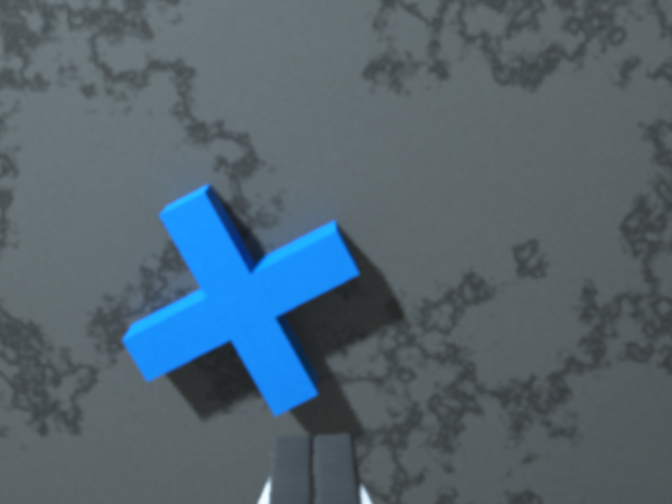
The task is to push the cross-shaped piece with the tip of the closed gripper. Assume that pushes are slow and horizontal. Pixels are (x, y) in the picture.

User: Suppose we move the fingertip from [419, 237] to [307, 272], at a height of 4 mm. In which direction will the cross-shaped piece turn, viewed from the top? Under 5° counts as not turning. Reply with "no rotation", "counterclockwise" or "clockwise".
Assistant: no rotation
